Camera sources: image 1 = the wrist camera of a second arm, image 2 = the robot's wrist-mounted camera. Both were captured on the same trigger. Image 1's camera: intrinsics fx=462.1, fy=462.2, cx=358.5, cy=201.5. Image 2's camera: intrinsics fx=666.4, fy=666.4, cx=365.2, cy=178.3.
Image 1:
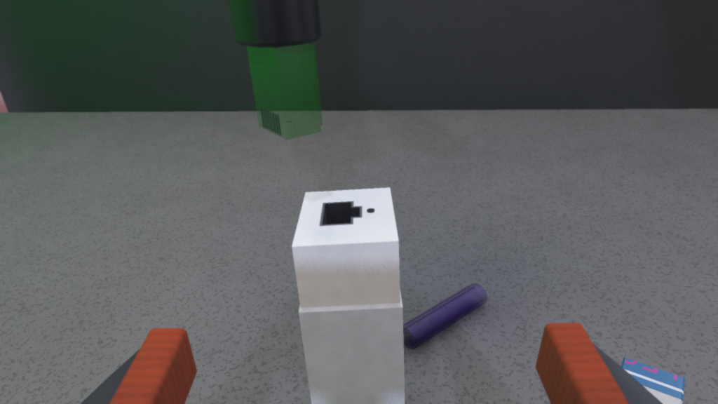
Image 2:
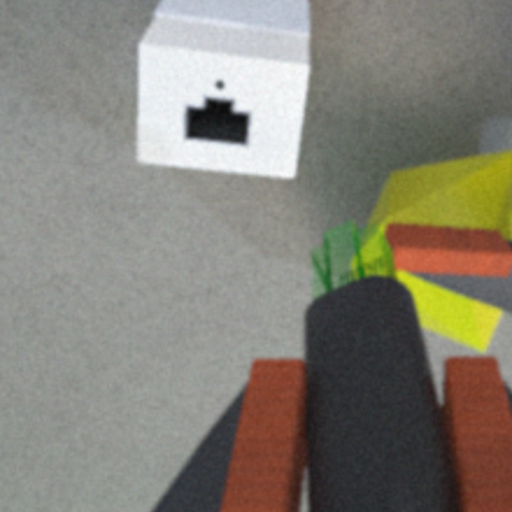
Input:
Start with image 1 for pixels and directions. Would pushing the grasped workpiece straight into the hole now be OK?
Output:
Not yet. Turn the grasped workpiece 34 deg clockwise, as seen from its back end. Shift the grasped workpiece 8 mm right and 24 mm to the far side. Then push it straight in.
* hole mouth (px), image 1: (337, 213)
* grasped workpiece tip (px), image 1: (289, 130)
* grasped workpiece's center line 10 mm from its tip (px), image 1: (281, 72)
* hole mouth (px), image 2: (217, 125)
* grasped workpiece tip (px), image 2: (351, 249)
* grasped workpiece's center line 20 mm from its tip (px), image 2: (362, 336)
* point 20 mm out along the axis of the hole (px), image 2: (205, 178)
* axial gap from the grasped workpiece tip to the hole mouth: 29 mm
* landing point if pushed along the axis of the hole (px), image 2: (340, 163)
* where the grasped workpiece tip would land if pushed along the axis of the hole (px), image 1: (306, 267)

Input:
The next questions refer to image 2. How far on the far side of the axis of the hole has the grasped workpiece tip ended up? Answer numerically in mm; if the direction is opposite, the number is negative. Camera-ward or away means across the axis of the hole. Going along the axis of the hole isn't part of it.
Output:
+7

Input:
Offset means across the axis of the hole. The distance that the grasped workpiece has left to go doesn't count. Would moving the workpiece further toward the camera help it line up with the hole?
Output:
Yes
